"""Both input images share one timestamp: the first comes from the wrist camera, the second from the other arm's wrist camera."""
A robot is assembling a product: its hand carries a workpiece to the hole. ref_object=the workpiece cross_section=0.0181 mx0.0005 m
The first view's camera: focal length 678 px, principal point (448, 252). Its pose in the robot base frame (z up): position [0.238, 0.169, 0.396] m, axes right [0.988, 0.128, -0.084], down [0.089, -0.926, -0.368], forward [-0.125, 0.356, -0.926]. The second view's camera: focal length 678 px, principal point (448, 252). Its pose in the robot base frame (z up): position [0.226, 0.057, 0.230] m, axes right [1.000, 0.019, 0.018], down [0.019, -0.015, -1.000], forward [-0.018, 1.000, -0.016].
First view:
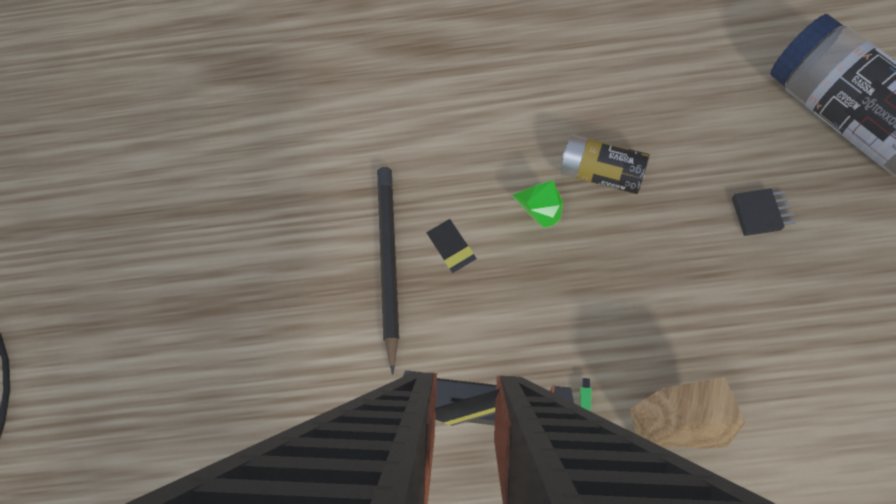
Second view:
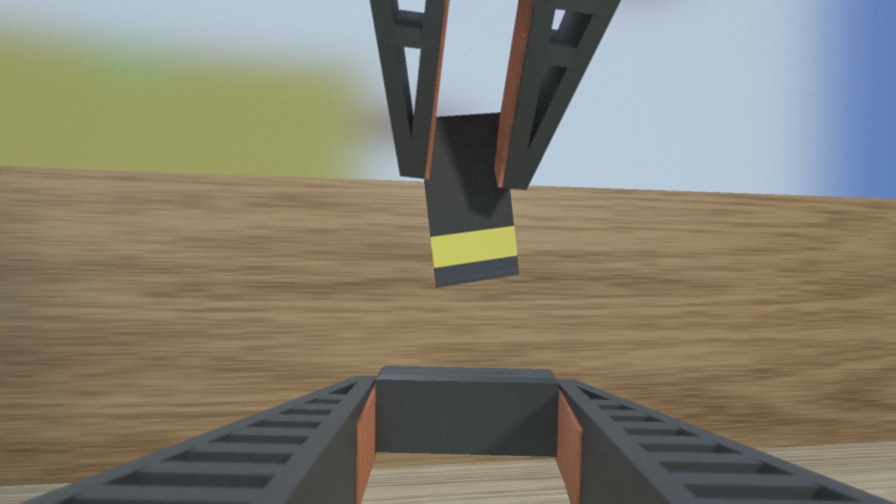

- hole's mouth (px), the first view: (483, 402)
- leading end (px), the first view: (486, 415)
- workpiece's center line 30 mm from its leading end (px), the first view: (462, 402)
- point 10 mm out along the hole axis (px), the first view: (482, 398)
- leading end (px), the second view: (478, 281)
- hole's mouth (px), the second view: (466, 372)
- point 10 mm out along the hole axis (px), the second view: (467, 324)
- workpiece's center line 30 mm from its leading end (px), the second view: (462, 130)
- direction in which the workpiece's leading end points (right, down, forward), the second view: [0.11, 0.99, 0.08]
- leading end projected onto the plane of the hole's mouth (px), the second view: (476, 378)
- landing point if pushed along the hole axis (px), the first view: (488, 422)
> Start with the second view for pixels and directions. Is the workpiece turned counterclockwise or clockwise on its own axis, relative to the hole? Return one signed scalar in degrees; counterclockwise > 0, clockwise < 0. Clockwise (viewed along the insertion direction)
+22
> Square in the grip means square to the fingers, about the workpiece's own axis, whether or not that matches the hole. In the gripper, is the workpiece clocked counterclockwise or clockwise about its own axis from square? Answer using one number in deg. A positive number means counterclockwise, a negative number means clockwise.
+17
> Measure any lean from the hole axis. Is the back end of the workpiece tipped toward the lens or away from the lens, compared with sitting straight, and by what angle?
Toward the lens, 2°
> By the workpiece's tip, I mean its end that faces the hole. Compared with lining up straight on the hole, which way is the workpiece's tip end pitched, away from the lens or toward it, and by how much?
Away from the lens, 2°
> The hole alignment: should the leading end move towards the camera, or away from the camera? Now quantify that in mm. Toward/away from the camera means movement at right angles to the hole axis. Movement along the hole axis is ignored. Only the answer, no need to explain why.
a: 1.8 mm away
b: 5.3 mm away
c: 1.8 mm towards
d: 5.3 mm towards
b
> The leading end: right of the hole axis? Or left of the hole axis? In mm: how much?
right, 2.0 mm
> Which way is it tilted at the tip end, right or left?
right
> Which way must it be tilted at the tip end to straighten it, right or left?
left
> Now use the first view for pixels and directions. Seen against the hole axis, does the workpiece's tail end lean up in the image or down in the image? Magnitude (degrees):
down, 1 degree
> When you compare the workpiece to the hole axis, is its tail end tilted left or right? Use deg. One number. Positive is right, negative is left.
-8
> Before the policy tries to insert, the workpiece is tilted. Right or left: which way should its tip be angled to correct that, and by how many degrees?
Left, 8 degrees
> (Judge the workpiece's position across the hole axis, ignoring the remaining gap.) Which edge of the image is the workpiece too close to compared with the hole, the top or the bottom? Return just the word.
bottom
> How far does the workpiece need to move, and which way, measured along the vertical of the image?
5.5 mm toward the top
